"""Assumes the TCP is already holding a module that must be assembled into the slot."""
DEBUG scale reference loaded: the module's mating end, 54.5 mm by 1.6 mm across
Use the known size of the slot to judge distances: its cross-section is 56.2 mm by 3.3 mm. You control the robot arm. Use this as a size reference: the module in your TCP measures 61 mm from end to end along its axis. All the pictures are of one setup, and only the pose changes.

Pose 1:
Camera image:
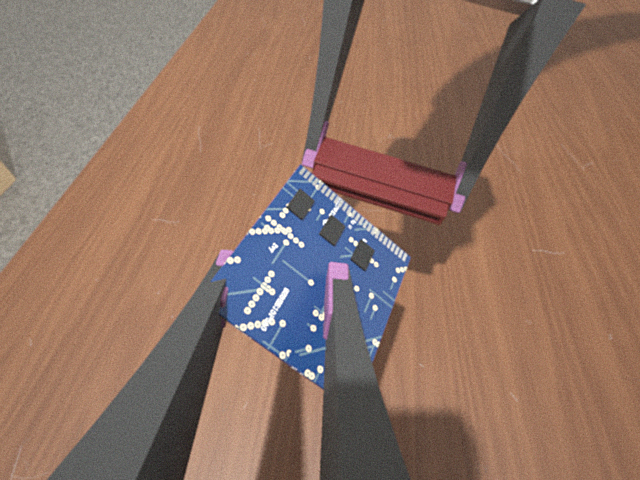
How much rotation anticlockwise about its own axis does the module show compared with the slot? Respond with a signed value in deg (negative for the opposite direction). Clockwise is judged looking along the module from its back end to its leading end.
-25
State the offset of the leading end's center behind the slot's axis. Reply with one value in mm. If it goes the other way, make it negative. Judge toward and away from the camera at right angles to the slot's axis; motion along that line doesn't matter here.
-16
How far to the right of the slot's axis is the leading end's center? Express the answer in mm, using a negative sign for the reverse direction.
-6
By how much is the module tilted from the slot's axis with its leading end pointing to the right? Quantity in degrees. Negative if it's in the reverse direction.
8
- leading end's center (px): (356, 213)
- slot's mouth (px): (376, 200)

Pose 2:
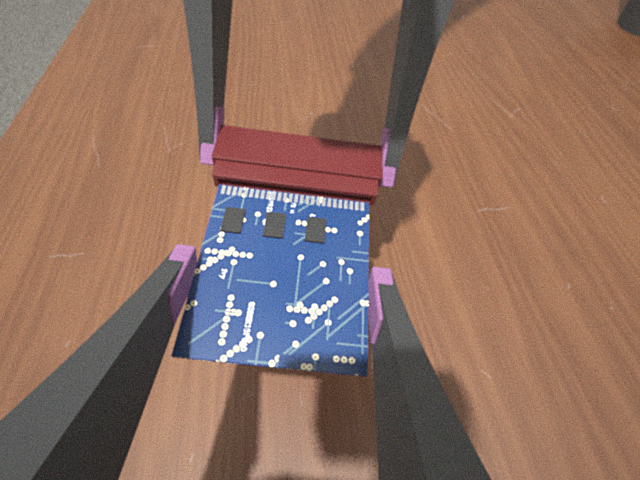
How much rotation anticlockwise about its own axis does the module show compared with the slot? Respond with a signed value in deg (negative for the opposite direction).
0
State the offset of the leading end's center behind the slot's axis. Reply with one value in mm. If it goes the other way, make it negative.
0
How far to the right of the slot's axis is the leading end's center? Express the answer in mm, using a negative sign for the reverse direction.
0
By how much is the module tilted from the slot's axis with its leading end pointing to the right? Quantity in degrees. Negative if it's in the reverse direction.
0
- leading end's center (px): (294, 194)
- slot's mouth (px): (295, 191)

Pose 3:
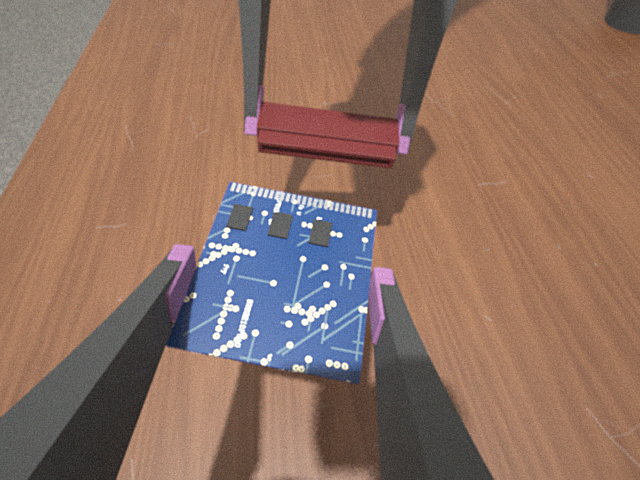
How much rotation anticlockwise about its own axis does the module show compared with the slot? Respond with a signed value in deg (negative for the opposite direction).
0
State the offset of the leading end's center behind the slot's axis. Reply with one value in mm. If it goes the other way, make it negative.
-11
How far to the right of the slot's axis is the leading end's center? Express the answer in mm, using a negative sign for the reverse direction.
-8
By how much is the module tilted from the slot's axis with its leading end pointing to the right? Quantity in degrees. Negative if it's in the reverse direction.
5
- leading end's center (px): (303, 196)
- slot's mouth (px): (326, 155)

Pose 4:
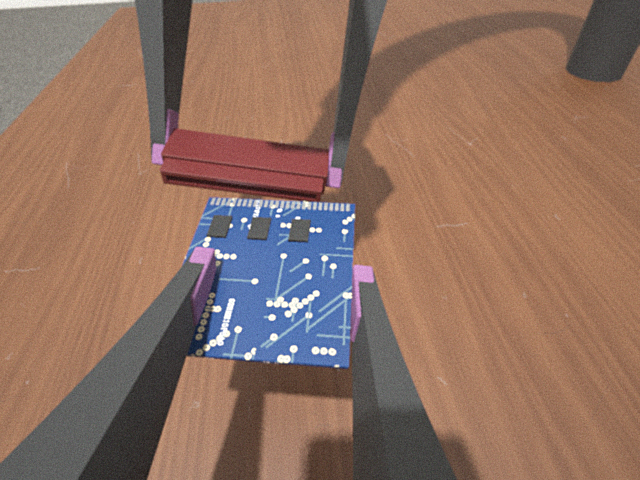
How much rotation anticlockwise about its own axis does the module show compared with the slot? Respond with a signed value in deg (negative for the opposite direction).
8
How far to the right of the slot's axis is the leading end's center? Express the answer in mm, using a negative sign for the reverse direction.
15
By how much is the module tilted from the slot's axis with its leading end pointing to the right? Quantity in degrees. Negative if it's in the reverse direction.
2
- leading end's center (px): (281, 201)
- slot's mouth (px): (241, 187)

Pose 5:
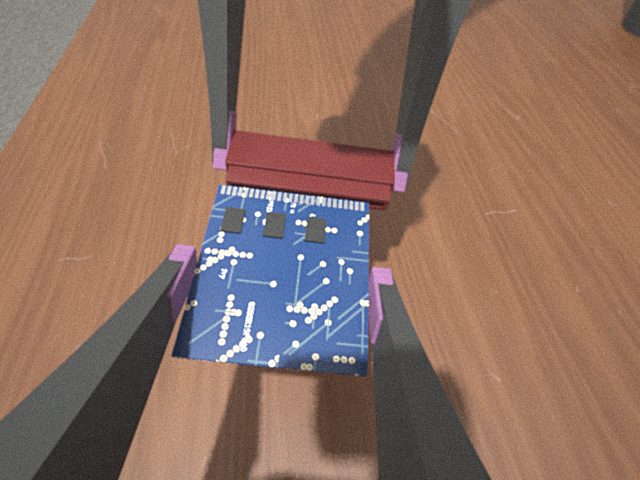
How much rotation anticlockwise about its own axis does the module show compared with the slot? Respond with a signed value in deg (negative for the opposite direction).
0
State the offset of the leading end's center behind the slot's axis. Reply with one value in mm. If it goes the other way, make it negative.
-1
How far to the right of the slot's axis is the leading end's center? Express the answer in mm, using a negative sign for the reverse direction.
-5
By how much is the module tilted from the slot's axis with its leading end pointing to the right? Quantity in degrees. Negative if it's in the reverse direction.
0
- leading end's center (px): (294, 194)
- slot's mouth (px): (308, 196)
